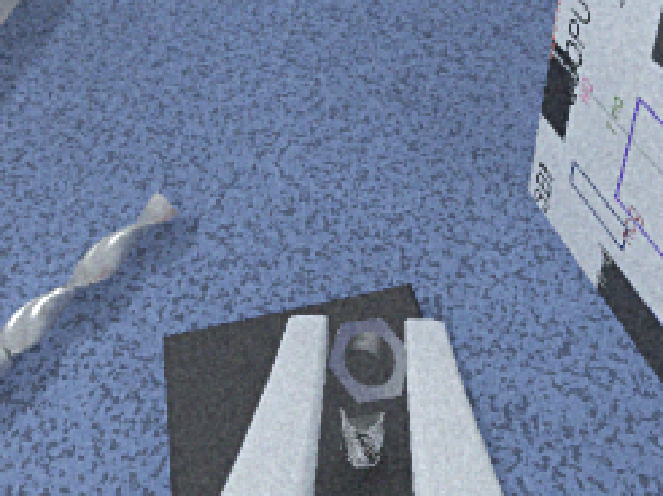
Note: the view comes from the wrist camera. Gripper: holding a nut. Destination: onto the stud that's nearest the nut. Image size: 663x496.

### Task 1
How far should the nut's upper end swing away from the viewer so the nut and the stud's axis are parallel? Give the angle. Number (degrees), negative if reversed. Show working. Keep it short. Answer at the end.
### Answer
Lower end at x=361, y=375
10 mm back along its center line: x=378, y=341
If it were straight, that would be at x=361, y=328
The difference has a component of 10.9 px toward the viewer
At about 7.55 px/mm, that's 10.9 / 7.55 = 1.4 mm
Its upper end leans asin(1.4 / 10) = 8° that way, so its lower end points away from the viewer
Answer: 8
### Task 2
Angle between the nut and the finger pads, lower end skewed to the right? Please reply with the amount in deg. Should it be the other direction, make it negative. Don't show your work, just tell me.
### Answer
-12
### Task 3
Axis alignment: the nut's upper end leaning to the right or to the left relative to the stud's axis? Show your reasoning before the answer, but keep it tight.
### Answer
Lower end at x=361, y=375
10 mm back along its center line: x=378, y=341
If it were straight, that would be at x=361, y=328
The difference has a component of 17.0 px to the right
At about 8.12 px/mm, that's 17.0 / 8.12 = 2.1 mm
Its upper end leans asin(2.1 / 10) = 12° that way, so its lower end points to the left
Answer: Right
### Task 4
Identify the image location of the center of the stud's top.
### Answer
x=362, y=408
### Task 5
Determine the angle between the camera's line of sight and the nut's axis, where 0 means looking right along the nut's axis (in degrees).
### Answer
26
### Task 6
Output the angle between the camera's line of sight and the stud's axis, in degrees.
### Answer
29
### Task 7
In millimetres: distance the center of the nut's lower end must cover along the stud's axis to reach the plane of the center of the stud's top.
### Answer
7.4 mm
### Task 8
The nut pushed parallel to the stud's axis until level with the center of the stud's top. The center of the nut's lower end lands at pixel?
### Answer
x=360, y=408
